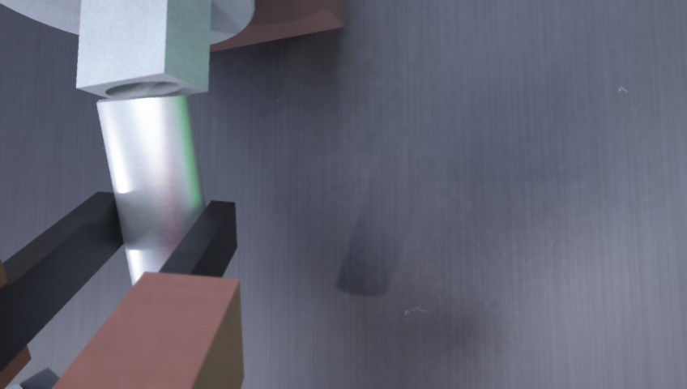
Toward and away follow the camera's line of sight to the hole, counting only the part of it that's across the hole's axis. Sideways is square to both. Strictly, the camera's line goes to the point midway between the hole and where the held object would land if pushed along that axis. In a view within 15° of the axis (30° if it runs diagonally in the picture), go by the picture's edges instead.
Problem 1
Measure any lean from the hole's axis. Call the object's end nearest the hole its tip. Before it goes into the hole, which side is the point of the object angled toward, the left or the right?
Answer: It's angled toward the left.
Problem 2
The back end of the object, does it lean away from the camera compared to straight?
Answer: Yes
